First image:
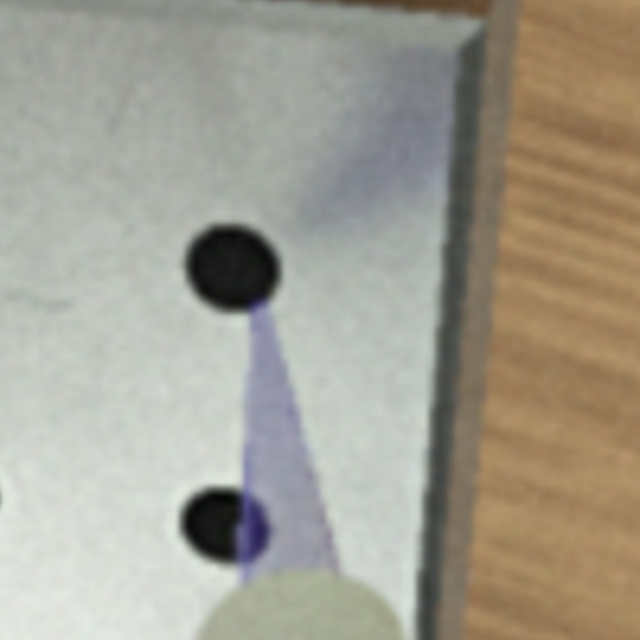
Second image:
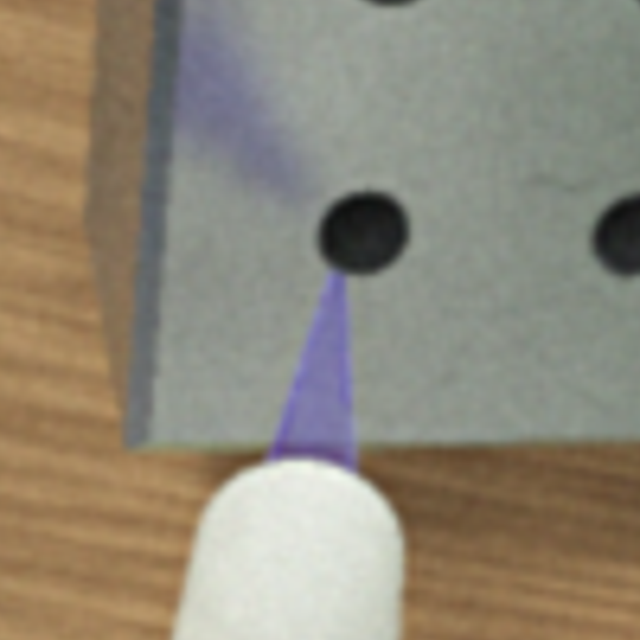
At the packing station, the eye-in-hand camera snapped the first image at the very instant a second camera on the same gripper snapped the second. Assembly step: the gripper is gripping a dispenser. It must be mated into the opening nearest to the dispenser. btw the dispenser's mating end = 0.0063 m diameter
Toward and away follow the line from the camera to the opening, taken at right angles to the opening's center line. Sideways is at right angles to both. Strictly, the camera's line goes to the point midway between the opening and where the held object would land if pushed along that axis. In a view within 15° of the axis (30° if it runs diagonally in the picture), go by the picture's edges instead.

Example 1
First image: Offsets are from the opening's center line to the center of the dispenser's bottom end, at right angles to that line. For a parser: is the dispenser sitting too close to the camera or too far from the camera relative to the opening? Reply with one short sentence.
It is too close to the camera.
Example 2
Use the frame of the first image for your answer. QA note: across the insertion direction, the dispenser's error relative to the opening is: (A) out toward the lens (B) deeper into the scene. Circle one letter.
A
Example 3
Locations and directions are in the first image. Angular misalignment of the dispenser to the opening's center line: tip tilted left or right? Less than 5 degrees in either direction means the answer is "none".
Left
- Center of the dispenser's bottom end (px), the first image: [260, 309]
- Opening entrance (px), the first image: [232, 269]
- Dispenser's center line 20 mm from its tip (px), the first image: [278, 473]
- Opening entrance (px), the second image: [363, 233]
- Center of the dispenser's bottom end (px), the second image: [337, 279]
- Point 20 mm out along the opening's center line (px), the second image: [424, 367]
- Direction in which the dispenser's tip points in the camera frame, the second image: [0.12, -0.28, 0.95]
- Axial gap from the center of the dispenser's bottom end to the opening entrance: 7 mm
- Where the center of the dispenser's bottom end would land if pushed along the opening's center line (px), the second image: [320, 238]
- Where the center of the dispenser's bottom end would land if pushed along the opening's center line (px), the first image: [277, 268]
